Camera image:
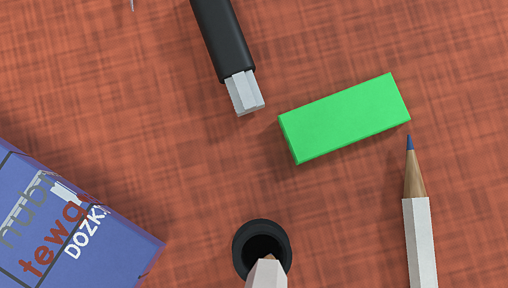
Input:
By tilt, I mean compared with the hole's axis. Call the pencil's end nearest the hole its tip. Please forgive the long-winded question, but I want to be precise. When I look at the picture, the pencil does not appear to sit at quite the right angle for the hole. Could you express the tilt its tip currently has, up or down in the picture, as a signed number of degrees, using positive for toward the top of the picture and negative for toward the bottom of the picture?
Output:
+9°
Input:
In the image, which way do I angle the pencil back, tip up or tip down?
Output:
Tip down
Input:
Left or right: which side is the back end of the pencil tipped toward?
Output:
Left
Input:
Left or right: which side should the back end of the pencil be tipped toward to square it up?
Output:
Right
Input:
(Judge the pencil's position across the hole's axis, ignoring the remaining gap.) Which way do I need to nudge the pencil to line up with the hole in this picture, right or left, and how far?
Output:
Left, 2.6 mm
